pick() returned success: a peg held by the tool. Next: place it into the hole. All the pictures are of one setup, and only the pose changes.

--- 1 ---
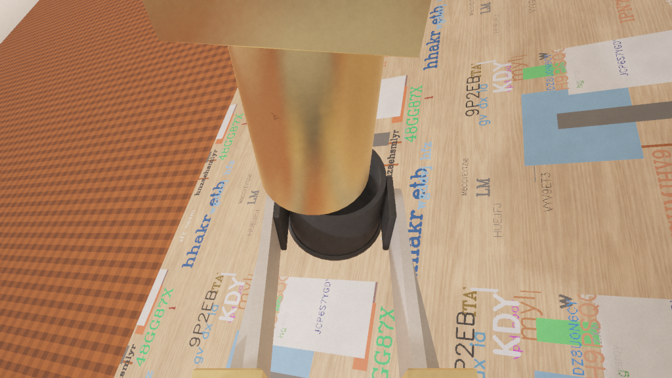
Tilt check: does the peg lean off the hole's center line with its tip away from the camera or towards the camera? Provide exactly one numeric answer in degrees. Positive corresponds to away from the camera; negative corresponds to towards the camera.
-1
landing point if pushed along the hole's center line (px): [317, 205]

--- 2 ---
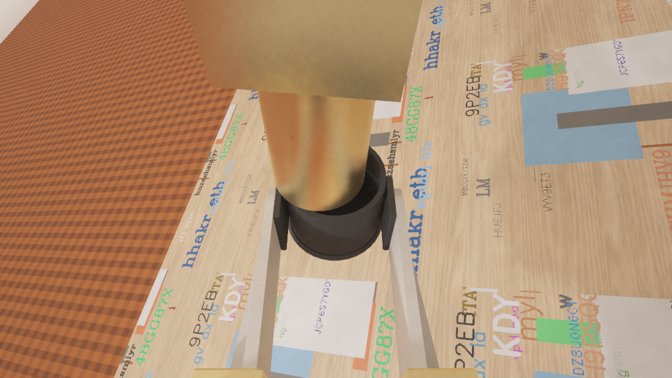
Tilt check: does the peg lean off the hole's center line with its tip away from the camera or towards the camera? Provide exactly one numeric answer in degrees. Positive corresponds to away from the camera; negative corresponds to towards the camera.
0
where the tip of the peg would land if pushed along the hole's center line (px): [319, 174]

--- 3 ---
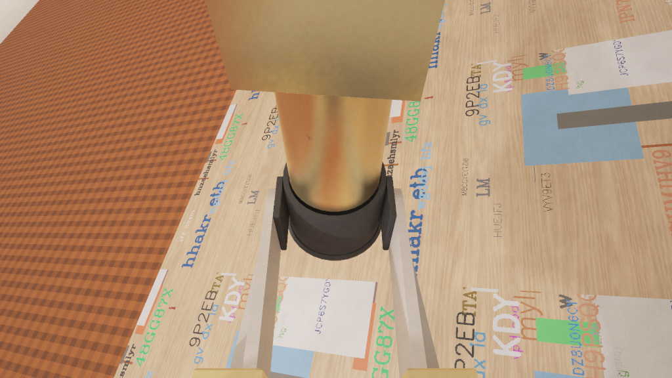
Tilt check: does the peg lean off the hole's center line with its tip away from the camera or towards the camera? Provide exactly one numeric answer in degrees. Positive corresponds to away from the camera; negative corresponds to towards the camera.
0
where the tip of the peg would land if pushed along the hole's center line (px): [334, 174]

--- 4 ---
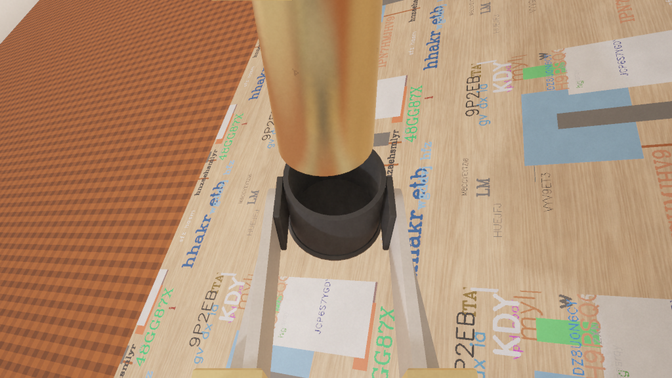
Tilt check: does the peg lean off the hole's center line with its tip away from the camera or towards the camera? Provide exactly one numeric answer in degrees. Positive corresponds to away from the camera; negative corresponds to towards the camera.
-8
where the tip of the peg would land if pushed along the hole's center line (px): [326, 164]

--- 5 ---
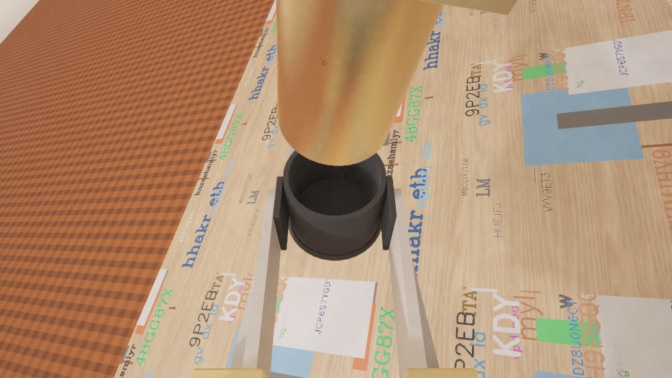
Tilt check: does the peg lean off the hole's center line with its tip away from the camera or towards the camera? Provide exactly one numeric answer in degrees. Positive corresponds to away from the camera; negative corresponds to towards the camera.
7
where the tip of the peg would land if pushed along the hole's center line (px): [334, 180]

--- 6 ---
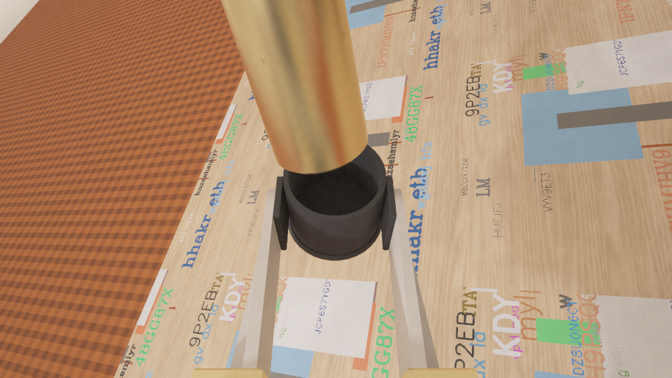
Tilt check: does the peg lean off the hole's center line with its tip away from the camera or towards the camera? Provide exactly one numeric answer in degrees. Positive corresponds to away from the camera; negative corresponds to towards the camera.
-19
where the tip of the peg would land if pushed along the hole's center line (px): [322, 166]

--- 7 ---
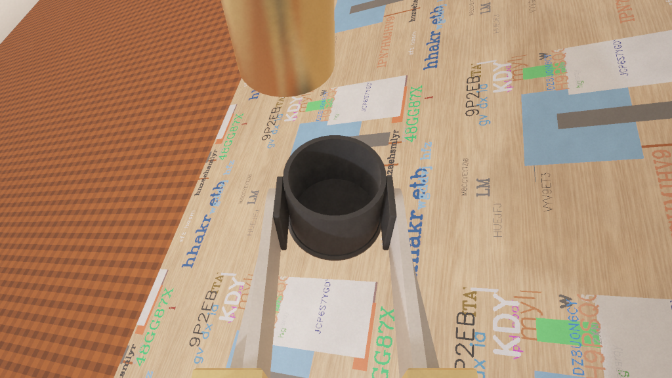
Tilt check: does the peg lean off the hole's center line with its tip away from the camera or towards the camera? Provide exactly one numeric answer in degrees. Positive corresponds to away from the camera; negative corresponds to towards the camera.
0
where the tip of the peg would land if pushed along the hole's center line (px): [294, 119]

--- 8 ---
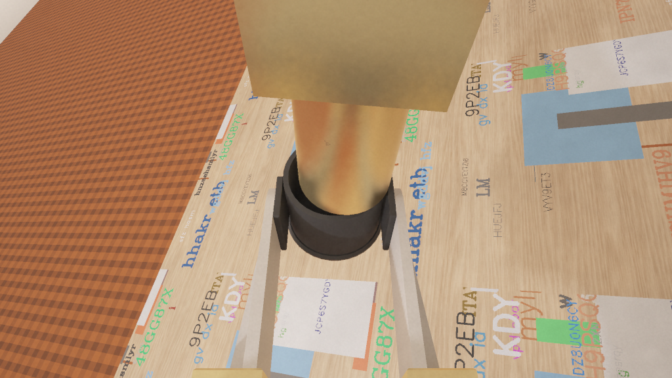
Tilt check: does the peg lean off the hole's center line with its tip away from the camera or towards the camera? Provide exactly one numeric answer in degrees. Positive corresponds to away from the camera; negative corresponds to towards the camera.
1
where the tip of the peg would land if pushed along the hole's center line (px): [344, 177]
